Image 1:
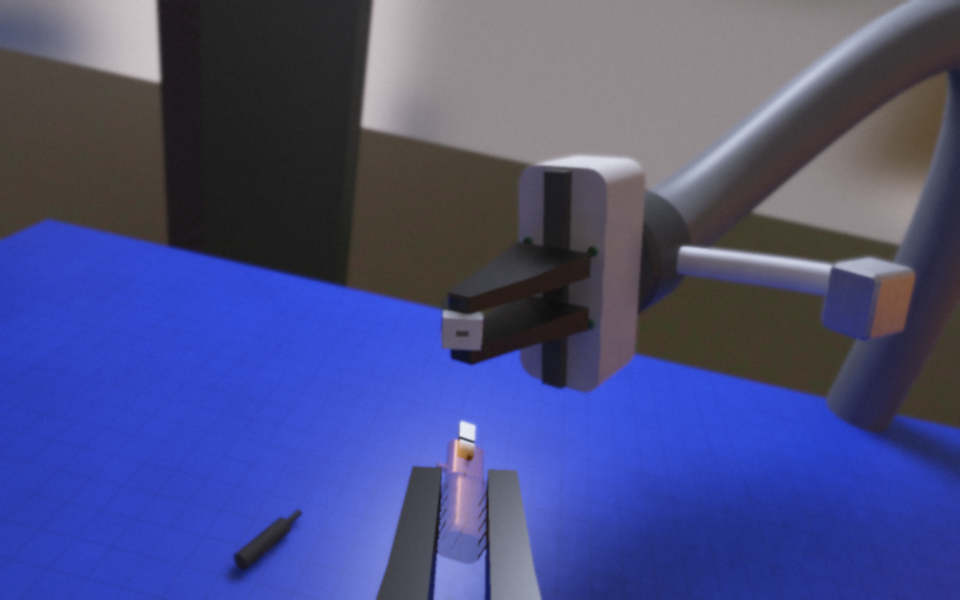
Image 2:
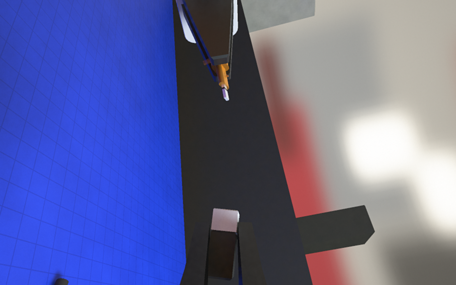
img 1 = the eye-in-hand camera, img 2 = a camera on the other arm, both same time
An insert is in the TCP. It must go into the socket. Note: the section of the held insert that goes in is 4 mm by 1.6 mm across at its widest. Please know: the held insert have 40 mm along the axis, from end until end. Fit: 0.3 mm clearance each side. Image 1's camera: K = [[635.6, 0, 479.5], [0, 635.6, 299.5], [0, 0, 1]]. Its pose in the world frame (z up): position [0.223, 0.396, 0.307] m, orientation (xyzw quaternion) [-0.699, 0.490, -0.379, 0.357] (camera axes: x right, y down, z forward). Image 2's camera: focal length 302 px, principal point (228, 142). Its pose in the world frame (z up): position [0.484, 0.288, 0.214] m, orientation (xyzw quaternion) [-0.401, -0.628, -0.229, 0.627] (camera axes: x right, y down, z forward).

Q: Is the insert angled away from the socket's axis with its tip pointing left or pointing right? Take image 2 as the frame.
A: Right
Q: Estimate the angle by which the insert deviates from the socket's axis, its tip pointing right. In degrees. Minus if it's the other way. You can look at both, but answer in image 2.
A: 15
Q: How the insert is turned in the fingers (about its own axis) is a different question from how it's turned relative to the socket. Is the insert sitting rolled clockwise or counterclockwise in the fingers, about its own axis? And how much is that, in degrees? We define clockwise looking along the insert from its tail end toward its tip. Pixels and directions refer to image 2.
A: 20° clockwise
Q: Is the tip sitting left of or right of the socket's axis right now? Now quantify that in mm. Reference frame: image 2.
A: 7 mm left
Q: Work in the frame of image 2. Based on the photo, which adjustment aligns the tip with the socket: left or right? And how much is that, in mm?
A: 7 mm right
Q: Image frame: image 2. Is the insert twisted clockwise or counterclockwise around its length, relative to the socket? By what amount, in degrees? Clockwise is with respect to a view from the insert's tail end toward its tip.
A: 19° clockwise
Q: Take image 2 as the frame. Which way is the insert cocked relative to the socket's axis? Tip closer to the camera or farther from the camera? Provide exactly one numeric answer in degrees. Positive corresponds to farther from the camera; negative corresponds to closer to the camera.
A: -5
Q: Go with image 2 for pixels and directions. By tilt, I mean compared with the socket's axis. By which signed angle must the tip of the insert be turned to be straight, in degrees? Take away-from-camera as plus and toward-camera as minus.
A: +5°
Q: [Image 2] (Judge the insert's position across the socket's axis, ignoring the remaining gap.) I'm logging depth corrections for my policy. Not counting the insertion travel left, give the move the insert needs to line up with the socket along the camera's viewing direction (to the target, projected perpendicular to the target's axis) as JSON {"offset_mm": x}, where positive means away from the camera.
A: {"offset_mm": -2}
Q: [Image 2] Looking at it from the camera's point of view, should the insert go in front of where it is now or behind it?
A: front
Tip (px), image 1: (466, 425)
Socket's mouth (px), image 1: (462, 334)
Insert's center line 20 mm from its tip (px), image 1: (464, 479)
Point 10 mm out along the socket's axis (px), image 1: (463, 341)
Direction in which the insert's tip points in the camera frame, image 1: [0.01, -0.47, 0.88]
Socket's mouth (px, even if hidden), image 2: (226, 211)
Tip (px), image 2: (226, 98)
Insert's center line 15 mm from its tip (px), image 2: (222, 78)
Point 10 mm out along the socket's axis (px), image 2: (229, 191)
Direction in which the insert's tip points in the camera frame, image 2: [0.17, 0.90, -0.41]
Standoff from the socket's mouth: 64 mm
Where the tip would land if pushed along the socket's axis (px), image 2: (213, 210)
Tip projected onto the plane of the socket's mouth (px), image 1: (458, 352)
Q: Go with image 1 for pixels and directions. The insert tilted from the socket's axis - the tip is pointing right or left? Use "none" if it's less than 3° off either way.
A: Right
